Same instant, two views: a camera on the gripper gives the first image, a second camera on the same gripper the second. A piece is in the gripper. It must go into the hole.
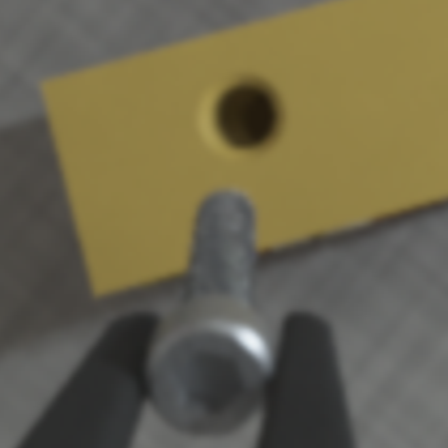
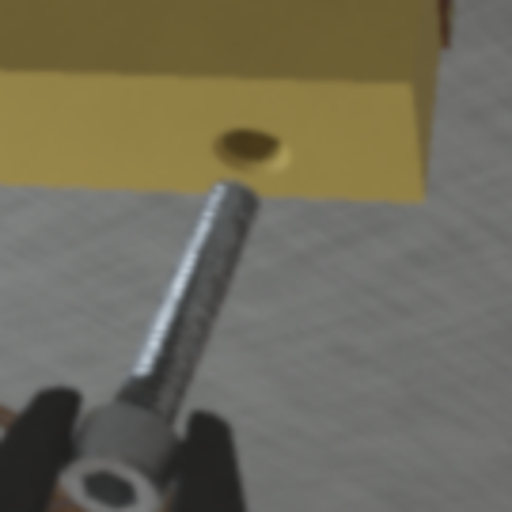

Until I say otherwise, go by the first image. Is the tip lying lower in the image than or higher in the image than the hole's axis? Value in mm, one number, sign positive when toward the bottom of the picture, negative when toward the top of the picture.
13.1
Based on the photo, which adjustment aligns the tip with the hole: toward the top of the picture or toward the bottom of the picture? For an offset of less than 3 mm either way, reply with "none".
up
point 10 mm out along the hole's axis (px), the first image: (229, 116)
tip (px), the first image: (226, 216)
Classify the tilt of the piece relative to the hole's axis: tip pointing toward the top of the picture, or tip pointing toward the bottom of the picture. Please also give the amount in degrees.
15.6 deg up
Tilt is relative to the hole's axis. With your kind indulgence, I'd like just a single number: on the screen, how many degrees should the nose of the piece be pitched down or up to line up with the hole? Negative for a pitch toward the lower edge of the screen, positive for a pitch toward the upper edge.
-15.6°
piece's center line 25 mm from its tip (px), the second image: (180, 326)
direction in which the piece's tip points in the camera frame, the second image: [0.19, -0.60, 0.78]
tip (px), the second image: (234, 199)
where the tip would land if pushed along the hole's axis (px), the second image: (254, 103)
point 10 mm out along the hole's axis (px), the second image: (240, 206)
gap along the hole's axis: 17.0 mm
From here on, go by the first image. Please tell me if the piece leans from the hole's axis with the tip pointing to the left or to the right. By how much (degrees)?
8.1 deg left
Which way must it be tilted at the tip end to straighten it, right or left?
right
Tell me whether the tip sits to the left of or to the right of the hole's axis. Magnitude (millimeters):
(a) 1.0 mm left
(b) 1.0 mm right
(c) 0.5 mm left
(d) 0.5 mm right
b
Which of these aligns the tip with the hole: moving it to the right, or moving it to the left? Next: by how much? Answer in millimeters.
1.0 mm left
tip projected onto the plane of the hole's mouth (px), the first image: (247, 210)
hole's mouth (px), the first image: (241, 117)
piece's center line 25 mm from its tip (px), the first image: (219, 286)
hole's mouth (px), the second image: (251, 152)
